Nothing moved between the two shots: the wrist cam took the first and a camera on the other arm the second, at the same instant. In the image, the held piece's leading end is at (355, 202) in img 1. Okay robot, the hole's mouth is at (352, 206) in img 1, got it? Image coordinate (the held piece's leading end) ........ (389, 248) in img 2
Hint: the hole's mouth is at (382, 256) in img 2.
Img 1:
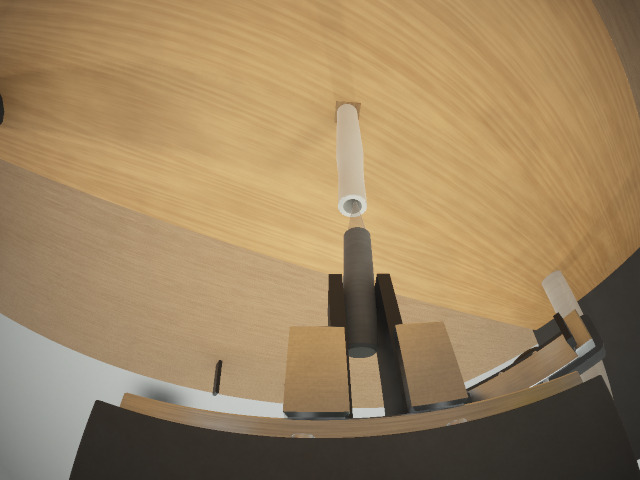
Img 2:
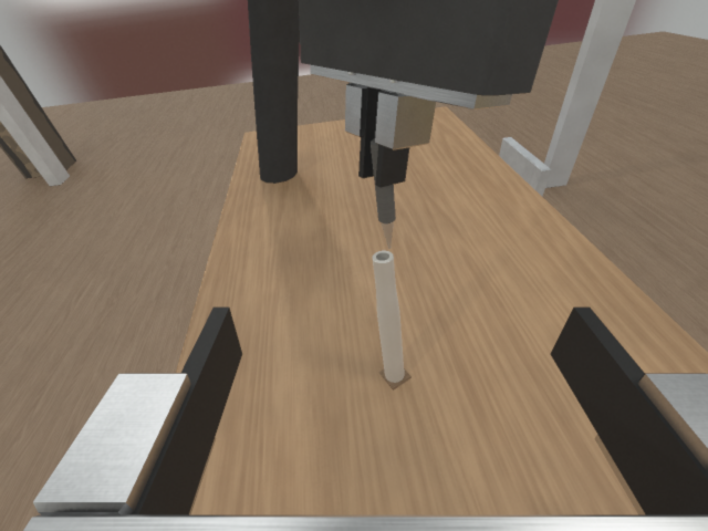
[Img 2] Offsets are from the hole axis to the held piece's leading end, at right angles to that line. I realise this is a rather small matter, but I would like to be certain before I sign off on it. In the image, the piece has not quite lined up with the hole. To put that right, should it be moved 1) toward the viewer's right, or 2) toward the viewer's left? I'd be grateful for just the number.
2
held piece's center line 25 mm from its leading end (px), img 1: (357, 239)
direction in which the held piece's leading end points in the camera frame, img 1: [0.06, -0.71, 0.70]
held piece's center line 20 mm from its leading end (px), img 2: (387, 223)
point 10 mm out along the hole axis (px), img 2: (381, 244)
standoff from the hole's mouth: 4.4 mm
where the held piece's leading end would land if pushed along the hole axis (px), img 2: (389, 253)
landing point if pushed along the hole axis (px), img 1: (354, 197)

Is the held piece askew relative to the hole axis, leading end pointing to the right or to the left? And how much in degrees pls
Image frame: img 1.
0°
